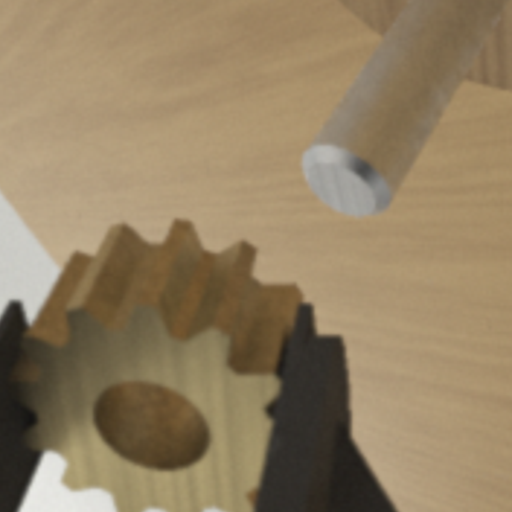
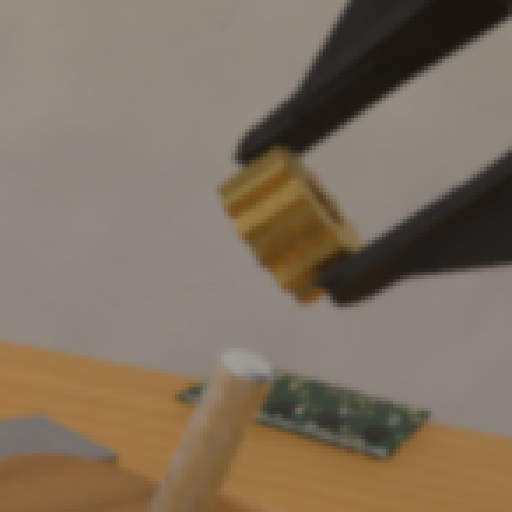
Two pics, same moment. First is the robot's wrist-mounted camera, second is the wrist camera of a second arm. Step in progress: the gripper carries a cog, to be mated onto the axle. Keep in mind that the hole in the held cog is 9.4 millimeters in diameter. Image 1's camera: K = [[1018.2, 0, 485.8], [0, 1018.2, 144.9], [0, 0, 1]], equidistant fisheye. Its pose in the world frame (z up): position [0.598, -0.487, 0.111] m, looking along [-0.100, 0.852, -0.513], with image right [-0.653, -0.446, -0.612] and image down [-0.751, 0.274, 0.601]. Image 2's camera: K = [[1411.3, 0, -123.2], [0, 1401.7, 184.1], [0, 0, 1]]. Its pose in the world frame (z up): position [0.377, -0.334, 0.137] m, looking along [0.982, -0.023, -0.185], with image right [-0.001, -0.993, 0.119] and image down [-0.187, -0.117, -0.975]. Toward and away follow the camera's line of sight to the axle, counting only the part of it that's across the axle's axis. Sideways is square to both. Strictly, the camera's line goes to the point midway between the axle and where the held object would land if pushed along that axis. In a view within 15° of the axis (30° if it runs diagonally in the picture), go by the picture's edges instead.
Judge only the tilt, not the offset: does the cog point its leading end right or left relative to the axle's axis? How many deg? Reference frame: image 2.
Left, 30 degrees

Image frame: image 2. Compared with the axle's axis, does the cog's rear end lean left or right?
Right

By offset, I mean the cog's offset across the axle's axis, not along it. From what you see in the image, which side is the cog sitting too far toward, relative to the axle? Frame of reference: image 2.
The left

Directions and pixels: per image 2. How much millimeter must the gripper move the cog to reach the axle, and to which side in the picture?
5.7 mm to the right

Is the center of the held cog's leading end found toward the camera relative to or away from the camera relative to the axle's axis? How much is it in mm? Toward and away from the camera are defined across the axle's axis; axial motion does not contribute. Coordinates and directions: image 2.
Away, 2.2 mm

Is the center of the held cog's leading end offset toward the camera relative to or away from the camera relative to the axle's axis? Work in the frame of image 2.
Away
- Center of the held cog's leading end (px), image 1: (183, 336)
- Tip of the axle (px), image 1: (340, 189)
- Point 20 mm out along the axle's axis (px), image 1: (231, 367)
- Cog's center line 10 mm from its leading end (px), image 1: (155, 415)
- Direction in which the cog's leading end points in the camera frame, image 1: [-0.02, -0.46, 0.89]
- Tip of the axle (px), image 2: (249, 361)
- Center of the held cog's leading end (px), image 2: (263, 243)
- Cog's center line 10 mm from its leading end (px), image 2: (316, 208)
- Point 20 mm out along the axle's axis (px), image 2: (300, 255)
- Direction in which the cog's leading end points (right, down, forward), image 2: [-0.72, 0.58, 0.38]
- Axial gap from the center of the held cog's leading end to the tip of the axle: 18.5 mm
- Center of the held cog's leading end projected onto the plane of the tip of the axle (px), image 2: (218, 341)
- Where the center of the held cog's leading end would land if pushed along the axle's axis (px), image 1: (285, 180)

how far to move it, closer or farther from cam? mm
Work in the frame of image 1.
closer, 4.0 mm

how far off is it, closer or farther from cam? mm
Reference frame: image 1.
farther, 4.0 mm
